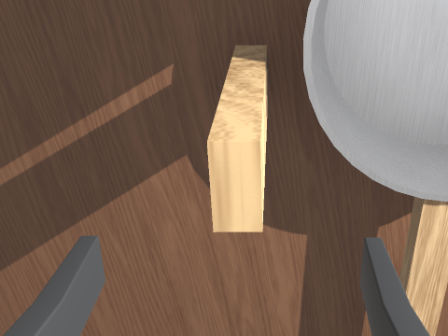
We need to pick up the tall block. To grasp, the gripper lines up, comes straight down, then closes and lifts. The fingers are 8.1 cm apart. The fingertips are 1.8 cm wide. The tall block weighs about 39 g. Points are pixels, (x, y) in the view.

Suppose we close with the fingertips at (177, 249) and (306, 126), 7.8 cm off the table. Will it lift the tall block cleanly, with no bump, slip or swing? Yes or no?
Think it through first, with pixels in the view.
Way in: clear.
The fingers overlap it by 4.0 cm from their tips.
They only catch its edge, so the first finger pushes it aside.
Answer: No
